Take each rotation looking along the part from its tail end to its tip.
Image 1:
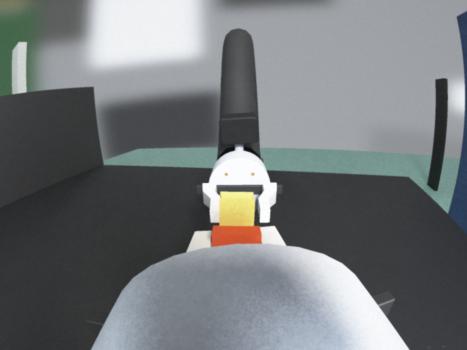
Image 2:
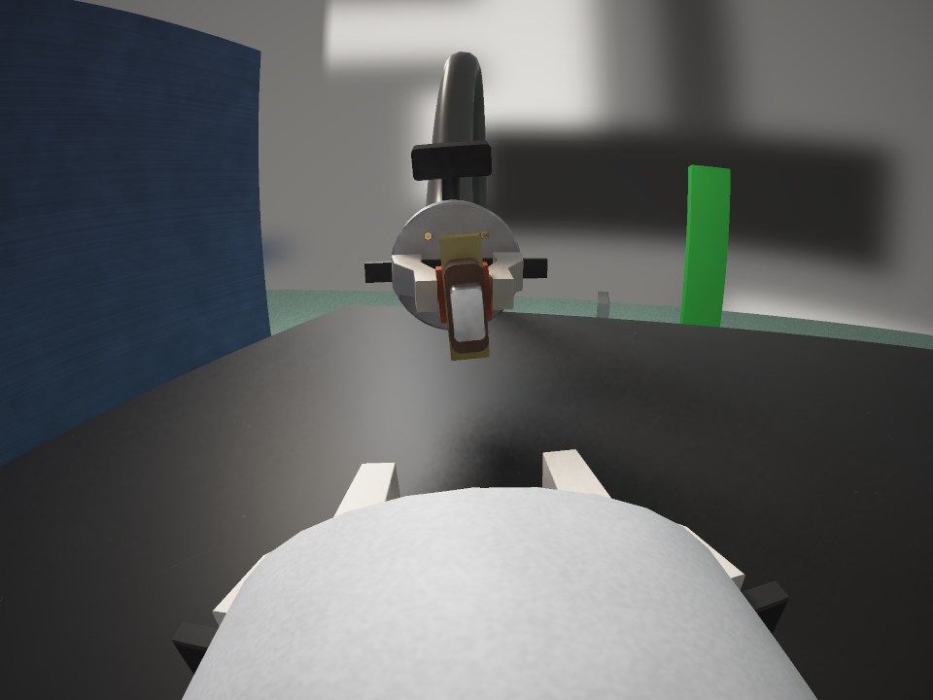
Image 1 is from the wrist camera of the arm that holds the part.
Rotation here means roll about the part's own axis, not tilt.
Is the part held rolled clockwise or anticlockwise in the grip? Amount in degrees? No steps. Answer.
4.4° clockwise
